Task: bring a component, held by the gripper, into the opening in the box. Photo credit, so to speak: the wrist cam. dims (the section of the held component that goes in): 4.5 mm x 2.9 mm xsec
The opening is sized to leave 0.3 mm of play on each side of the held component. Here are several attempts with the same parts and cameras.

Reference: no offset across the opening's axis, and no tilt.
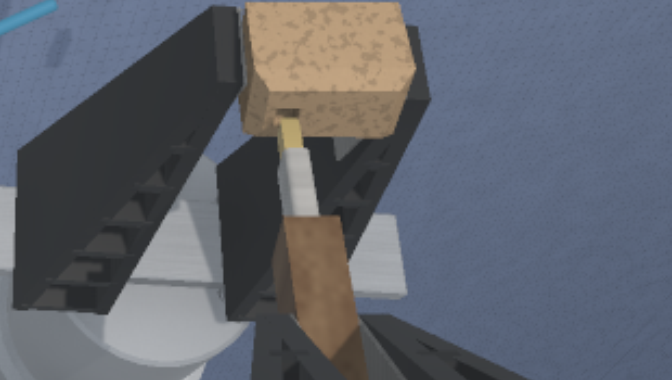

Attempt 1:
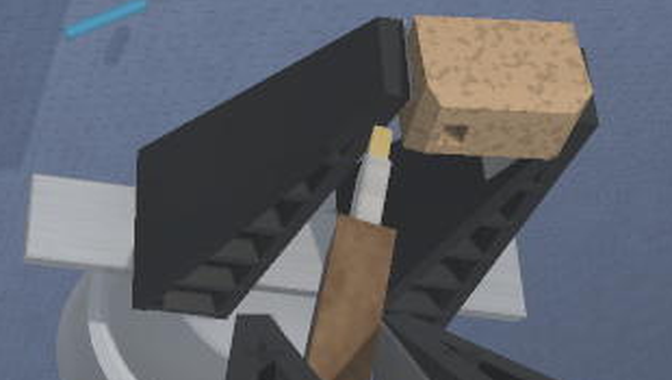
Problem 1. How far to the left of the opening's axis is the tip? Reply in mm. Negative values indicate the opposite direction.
10.7

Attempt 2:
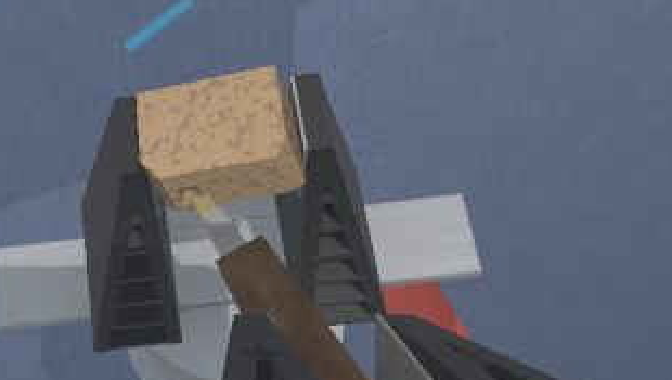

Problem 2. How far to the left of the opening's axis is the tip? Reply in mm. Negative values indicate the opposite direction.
-2.0

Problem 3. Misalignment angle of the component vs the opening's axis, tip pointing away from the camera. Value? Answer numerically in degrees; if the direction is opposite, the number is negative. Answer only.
27

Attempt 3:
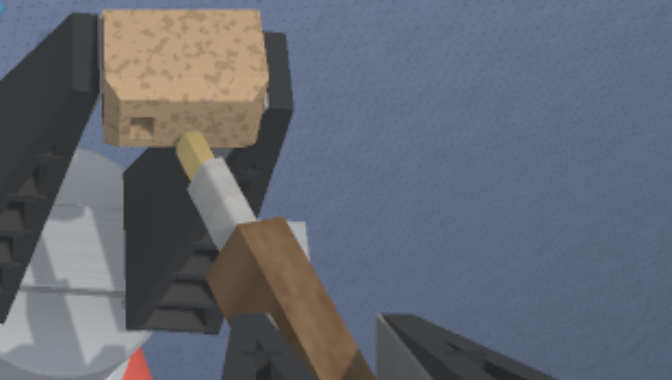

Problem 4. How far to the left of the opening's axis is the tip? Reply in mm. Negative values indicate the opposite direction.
-6.9

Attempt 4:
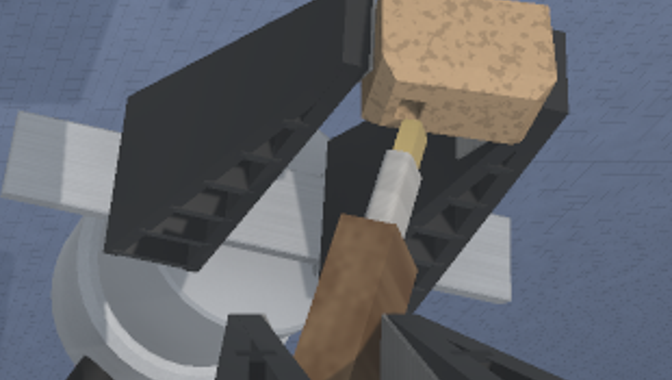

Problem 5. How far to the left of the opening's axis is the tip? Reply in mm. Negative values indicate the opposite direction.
-0.9

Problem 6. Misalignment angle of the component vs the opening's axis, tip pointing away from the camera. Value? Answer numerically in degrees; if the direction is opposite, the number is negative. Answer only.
-2

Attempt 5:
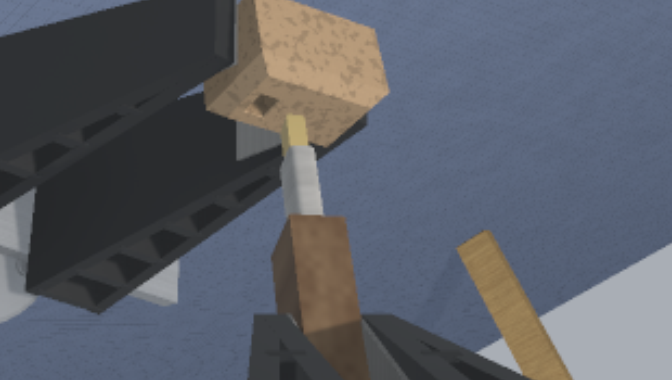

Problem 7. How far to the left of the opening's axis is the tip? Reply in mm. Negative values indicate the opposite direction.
-4.3

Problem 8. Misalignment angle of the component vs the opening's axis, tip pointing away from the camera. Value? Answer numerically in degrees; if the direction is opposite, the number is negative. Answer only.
-2

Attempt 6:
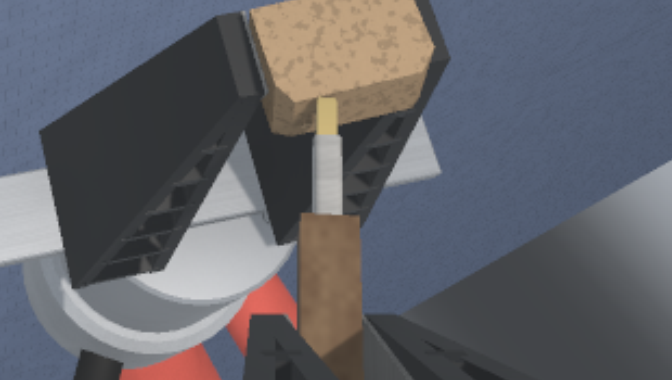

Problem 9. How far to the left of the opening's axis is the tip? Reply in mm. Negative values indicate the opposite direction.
-2.5
